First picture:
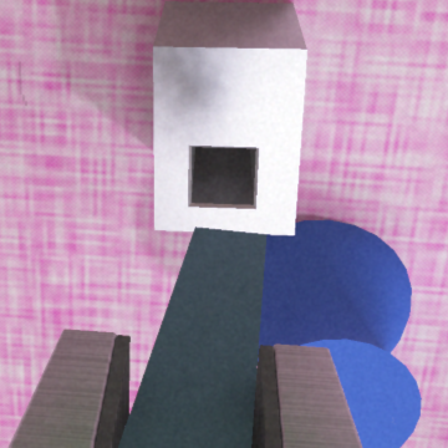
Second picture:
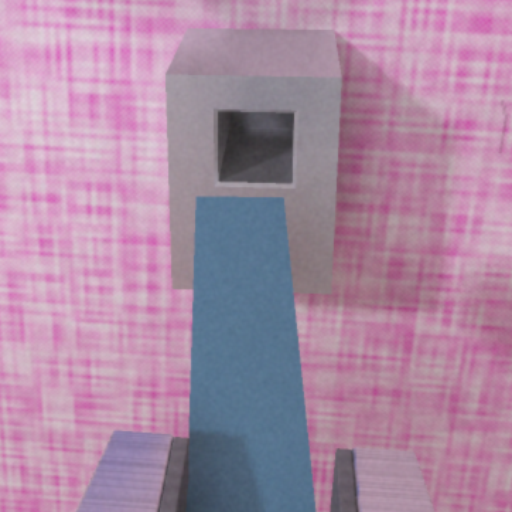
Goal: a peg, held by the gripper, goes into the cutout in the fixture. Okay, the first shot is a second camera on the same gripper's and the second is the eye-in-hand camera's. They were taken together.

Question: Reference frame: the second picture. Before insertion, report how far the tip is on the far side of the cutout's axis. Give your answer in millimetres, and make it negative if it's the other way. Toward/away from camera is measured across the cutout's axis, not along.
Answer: 0.4

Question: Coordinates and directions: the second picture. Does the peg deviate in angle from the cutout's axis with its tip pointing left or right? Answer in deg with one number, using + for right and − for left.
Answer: -6

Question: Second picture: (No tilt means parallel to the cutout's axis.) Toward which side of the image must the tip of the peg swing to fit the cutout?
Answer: Right

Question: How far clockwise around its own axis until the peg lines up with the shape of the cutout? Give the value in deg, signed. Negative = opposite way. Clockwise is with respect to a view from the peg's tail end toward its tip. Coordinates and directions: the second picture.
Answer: -2

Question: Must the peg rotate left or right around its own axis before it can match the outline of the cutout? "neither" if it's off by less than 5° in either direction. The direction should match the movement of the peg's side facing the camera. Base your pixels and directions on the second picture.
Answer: neither

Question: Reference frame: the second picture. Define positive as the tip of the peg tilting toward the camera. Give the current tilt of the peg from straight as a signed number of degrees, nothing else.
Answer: 12

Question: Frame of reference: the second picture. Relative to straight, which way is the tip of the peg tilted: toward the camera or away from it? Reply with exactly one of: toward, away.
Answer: toward

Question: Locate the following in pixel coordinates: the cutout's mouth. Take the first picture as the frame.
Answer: (223, 177)

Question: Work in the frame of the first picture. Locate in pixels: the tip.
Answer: (228, 264)

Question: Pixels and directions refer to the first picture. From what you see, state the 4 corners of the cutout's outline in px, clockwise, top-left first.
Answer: (191, 148), (256, 150), (253, 206), (190, 204)

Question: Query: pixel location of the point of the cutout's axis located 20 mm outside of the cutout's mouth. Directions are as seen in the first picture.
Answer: (222, 232)

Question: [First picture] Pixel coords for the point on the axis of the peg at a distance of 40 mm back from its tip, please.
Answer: (202, 395)

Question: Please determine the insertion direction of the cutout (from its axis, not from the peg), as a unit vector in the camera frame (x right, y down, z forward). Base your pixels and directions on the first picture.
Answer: [0.07, -0.39, 0.92]

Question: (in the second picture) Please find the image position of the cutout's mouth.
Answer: (255, 149)

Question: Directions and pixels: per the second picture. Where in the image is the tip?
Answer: (238, 231)

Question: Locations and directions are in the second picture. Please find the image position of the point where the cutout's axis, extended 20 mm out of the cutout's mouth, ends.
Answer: (249, 199)

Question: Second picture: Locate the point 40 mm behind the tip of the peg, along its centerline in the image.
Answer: (246, 489)

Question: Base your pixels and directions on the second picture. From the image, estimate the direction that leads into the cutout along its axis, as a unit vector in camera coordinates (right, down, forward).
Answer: [0.07, -0.39, 0.92]

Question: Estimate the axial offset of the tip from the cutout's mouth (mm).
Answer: 30.0 mm

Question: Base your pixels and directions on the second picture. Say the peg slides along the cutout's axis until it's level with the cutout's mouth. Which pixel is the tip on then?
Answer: (249, 150)

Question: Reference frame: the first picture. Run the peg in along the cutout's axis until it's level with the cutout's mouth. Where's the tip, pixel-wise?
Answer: (227, 176)
